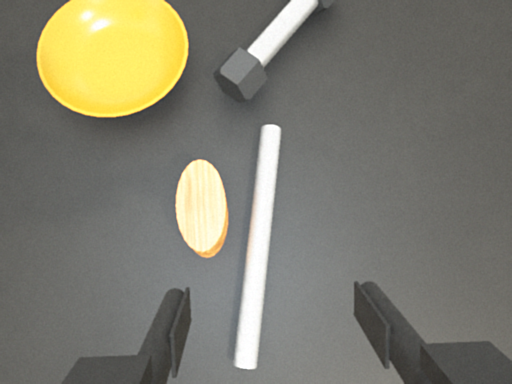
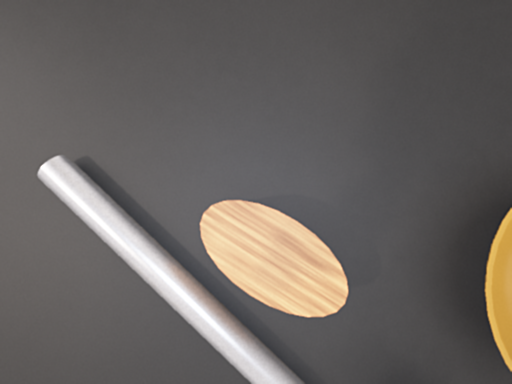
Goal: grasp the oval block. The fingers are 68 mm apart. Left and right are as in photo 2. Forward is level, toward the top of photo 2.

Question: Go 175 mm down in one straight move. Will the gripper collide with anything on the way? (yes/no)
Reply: no
